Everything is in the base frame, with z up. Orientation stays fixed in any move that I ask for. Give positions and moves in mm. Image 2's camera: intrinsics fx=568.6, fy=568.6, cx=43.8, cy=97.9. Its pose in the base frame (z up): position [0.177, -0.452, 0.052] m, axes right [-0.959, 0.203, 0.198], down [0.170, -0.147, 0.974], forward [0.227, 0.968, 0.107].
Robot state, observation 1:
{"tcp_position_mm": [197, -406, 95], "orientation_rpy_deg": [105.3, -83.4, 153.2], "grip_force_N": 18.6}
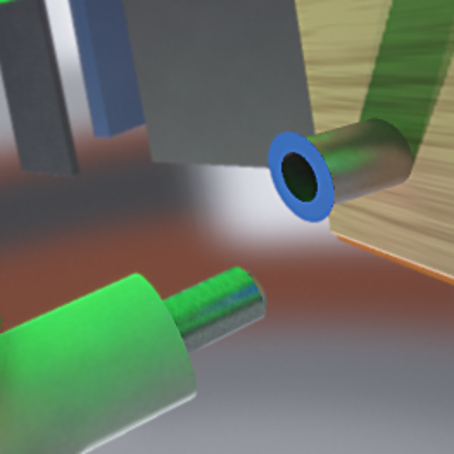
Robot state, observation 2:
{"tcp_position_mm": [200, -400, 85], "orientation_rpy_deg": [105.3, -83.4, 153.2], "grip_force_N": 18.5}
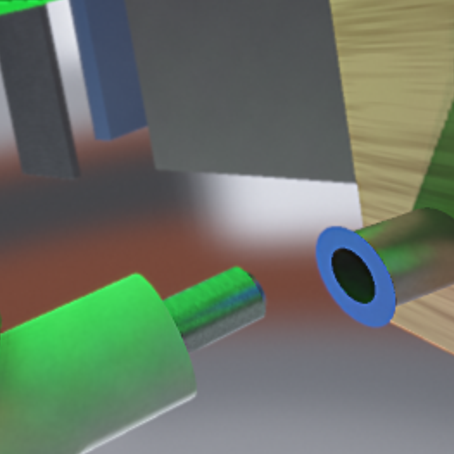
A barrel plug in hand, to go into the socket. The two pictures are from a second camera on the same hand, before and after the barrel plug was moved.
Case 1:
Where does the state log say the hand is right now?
[200, -400, 85]
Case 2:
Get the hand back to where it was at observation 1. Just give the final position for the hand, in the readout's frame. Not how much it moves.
[197, -406, 95]
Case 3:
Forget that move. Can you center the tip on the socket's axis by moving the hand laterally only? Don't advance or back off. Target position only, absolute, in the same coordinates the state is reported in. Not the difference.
[200, -401, 87]
